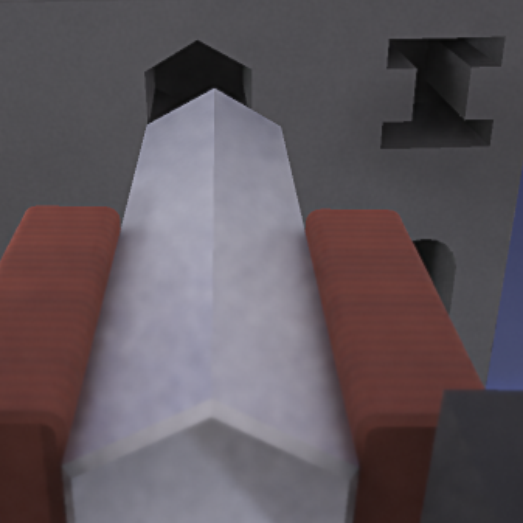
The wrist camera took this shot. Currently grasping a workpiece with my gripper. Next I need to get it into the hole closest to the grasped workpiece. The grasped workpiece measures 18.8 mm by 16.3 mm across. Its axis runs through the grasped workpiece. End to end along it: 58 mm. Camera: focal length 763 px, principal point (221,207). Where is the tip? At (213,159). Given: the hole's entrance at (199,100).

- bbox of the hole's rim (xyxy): [144, 43, 251, 154]
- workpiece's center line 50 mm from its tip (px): (210,442)
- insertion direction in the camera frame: [-0.03, -0.43, 0.90]
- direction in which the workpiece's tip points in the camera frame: [-0.01, -0.43, 0.90]
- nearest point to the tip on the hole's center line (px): (200,165)
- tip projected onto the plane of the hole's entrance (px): (209,95)
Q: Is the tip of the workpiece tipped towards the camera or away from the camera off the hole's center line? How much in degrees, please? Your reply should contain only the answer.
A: 0°
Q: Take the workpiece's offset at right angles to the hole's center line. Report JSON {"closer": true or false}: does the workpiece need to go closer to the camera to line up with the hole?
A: {"closer": false}
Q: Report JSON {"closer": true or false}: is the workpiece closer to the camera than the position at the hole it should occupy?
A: {"closer": true}
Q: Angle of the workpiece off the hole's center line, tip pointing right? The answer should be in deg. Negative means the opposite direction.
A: 1
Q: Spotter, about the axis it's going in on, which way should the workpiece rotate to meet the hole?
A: Counterclockwise
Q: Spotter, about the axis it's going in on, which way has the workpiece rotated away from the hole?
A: Clockwise
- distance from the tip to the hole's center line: 1.9 mm
